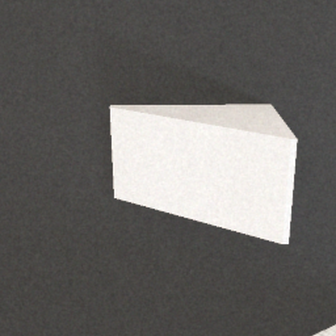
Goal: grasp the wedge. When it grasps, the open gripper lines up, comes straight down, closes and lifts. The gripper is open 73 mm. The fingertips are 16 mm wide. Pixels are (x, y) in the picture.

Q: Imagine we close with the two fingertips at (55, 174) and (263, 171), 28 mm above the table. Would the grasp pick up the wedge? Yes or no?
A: No
